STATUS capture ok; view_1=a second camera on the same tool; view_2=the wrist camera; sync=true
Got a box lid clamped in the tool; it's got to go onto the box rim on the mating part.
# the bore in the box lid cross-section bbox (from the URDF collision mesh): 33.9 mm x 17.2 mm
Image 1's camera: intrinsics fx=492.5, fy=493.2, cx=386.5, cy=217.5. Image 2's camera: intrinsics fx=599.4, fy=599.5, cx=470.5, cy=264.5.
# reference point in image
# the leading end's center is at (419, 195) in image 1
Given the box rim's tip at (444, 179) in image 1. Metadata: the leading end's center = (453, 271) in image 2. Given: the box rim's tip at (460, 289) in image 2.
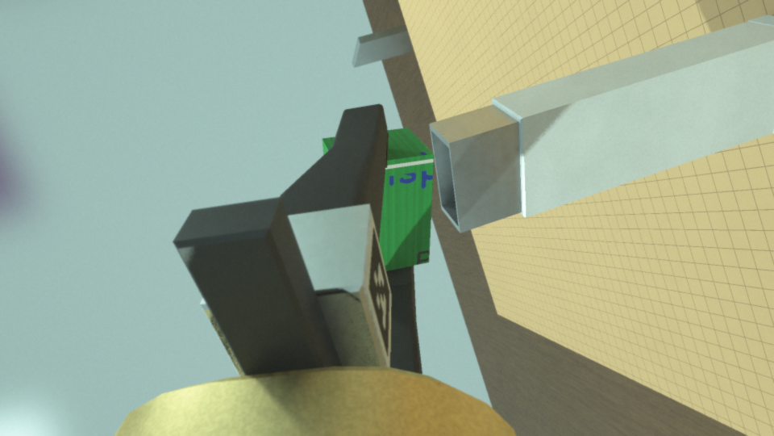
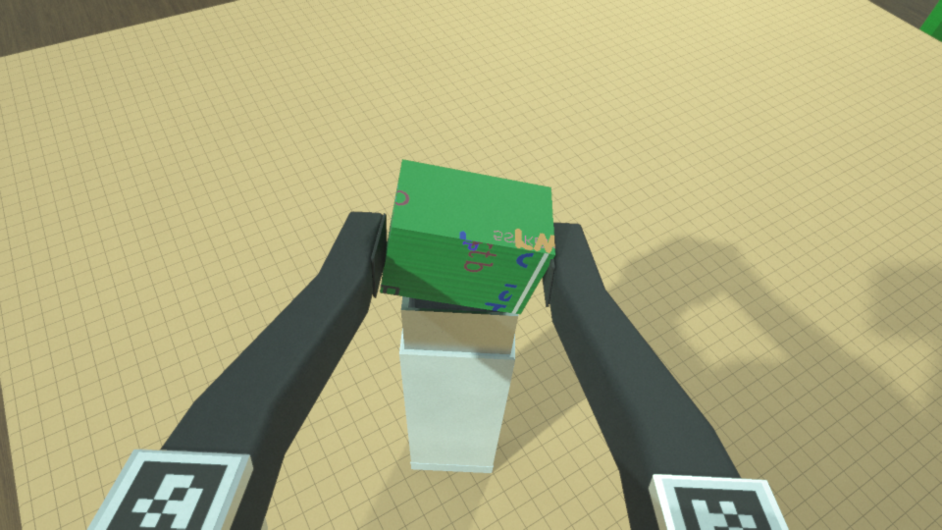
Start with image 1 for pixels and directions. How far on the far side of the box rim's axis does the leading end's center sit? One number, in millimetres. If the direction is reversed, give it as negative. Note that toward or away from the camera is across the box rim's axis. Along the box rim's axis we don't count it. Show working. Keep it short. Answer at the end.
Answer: Image 1: leading end at (419, 195), box rim at (444, 179)
Image 2: leading end at (453, 271), box rim at (460, 289)
Let g be the gap along the axis, d the offset away from image 1's camera, and s the offset downward in image 1
s ≈ 2.4 mm
In image 1 it looks 9.4 mm out along the axis: 0.96 g + 0.27 d = 9.4
In image 2 it looks -2.3 mm across the axis (right is positive): -0.54 d - 0.84 s = -2.3
Solving: g = 9.6 mm, d = 0.5 mm
So: 0.5
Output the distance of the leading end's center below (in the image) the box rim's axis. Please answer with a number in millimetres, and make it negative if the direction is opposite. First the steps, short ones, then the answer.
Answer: Leading end at (419, 195), box rim at (444, 179)
Gap along the axis ≈ 9.6 mm
Pushed straight on, it lands at (446, 186)
Its miss has a component of 7.4 px toward the bottom of the picture
Scale that way ≈ 3.08 px/mm
Offset = 7.4 / 3.08 = 2.4 mm
So: 2.4
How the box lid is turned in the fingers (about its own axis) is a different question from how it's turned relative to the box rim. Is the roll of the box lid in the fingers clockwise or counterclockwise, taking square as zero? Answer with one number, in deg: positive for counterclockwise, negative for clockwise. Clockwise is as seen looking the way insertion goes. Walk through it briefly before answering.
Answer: Across its leading end, its midline runs from (417, 244) to (420, 139)
Square in the fingers, that would run from (417, 244) to (420, 139)
So it's rolled about 0°
So: 0
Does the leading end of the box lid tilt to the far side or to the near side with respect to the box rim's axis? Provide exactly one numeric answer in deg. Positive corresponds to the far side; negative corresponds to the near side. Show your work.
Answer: If it were straight, the box lid would be seen about 77° from end-on
It's seen about 71° from end-on
Its back end leans 77 - 71 = 6° to the near side, so its leading end points to the far side
So: 6
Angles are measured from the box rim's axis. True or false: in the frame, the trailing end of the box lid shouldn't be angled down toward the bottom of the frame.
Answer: False
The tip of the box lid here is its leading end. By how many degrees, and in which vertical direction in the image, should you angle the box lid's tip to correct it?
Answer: 8° up
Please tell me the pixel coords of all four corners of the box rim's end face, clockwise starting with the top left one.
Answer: (429, 123), (449, 143), (460, 233), (441, 209)
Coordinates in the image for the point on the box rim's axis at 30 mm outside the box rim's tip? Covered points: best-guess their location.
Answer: (357, 207)
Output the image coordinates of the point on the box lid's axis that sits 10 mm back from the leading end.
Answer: (389, 200)
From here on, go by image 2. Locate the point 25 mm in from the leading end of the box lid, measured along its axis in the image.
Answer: (473, 214)
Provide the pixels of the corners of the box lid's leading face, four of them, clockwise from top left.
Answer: (389, 229), (519, 251), (520, 315), (379, 293)
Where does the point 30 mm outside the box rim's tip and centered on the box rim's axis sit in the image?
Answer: (464, 221)
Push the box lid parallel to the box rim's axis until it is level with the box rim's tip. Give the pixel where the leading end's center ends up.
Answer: (452, 291)
